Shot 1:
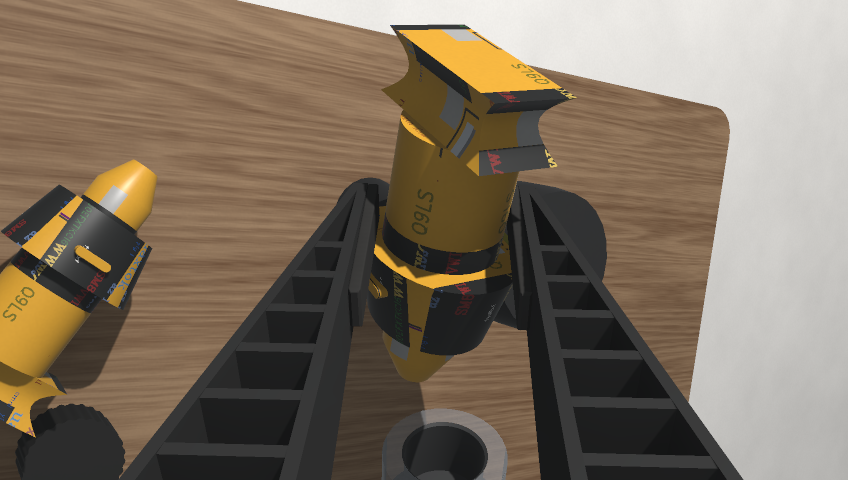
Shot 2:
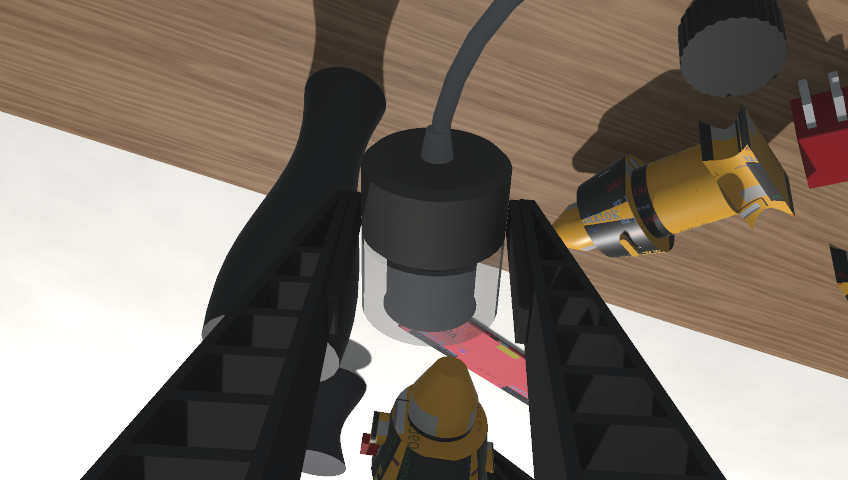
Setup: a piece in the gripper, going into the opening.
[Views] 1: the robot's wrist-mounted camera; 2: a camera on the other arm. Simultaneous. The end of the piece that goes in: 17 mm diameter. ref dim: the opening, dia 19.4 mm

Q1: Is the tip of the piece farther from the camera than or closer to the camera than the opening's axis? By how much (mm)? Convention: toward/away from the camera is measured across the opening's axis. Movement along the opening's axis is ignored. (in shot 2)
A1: Farther, 6 mm
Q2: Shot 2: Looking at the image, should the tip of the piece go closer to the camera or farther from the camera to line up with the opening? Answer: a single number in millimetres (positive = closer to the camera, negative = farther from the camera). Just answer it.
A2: 6
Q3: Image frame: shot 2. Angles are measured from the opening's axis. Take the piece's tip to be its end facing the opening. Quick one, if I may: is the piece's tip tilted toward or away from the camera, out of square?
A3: Away
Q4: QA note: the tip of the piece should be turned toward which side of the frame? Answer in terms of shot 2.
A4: Left
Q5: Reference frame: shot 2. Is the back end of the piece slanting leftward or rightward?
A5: It slants leftward.
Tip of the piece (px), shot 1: (414, 370)
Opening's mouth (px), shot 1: (444, 453)
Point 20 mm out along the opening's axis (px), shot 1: (449, 391)
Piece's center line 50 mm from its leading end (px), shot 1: (454, 175)
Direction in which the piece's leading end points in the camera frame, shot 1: [-0.16, 0.84, 0.52]
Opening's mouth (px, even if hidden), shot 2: (429, 302)
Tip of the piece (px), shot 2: (451, 366)
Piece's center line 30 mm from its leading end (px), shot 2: (432, 454)
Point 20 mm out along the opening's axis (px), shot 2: (426, 369)
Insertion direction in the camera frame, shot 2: [0.04, -0.84, -0.54]
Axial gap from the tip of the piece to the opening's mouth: 24 mm
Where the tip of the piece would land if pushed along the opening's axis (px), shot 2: (456, 287)
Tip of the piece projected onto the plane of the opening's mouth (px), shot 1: (411, 445)
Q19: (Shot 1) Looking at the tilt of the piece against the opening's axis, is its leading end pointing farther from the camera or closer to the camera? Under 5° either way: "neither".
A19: neither
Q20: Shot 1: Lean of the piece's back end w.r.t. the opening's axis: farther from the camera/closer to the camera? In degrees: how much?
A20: Farther, 1°
